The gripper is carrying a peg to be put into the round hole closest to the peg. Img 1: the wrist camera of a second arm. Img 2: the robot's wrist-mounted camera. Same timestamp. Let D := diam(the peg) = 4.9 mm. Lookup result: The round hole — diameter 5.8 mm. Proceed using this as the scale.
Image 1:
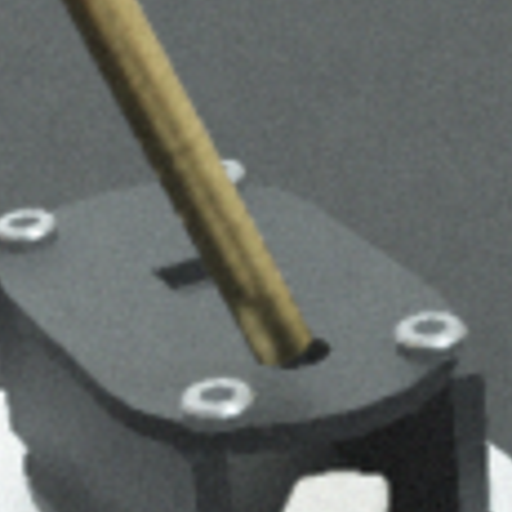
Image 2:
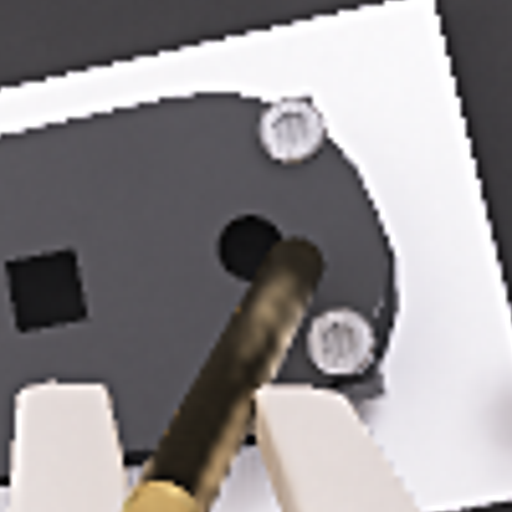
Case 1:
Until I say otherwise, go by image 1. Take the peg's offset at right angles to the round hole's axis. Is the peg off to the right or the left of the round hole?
It's off to the left.
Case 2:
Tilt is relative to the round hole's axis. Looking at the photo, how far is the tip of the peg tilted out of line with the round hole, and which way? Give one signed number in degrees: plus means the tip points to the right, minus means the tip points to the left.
19.9°
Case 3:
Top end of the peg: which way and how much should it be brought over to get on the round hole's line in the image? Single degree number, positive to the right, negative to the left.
19.9°
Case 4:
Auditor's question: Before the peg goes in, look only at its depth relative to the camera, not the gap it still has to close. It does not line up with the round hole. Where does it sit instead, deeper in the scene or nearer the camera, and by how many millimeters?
Nearer the camera, 4.4 mm
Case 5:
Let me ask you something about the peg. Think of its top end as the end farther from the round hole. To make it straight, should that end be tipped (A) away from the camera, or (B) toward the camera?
A
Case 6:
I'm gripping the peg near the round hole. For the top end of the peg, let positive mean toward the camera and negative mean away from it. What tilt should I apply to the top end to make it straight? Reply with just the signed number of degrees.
-2.5
